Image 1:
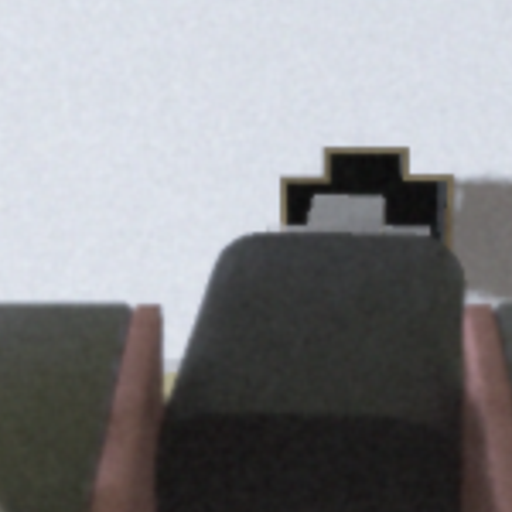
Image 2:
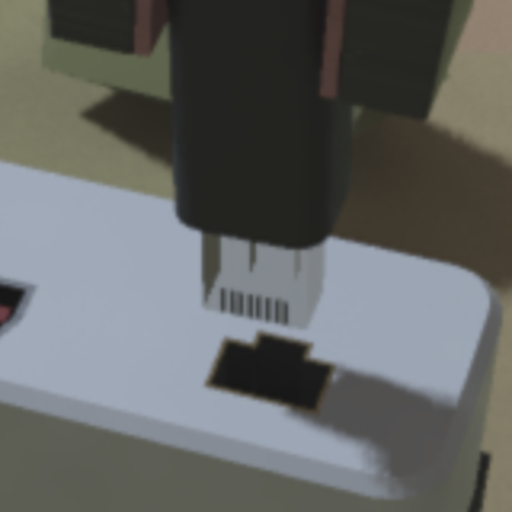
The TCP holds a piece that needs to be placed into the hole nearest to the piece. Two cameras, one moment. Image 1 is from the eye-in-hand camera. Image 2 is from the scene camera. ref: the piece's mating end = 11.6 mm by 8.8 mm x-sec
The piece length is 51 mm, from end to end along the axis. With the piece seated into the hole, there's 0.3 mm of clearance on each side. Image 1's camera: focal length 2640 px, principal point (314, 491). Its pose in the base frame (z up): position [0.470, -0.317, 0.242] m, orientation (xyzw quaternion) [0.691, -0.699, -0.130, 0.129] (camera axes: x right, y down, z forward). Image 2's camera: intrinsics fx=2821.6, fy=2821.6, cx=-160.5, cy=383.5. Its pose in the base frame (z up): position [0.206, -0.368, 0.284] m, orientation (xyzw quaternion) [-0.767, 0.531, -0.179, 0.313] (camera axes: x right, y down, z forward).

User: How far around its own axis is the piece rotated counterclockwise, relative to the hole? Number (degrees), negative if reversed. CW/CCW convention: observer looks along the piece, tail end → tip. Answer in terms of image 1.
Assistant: -1

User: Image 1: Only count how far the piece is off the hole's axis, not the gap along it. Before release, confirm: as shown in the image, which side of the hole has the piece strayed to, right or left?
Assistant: Left

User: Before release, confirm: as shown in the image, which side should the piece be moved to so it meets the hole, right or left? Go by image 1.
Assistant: Right

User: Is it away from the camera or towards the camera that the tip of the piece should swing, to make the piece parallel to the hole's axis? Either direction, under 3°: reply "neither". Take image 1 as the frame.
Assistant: neither
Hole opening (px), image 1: (366, 227)
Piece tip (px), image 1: (349, 269)
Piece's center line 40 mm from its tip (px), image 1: (316, 461)
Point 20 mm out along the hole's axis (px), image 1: (371, 304)
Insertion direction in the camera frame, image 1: [0.00, -0.36, 0.93]
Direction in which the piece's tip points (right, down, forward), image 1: [0.06, -0.36, 0.93]
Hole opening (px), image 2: (270, 375)
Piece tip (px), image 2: (263, 300)
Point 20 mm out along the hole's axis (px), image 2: (280, 249)
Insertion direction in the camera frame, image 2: [0.06, 0.67, 0.74]
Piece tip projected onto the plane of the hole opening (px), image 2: (258, 371)
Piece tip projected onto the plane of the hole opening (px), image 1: (347, 226)
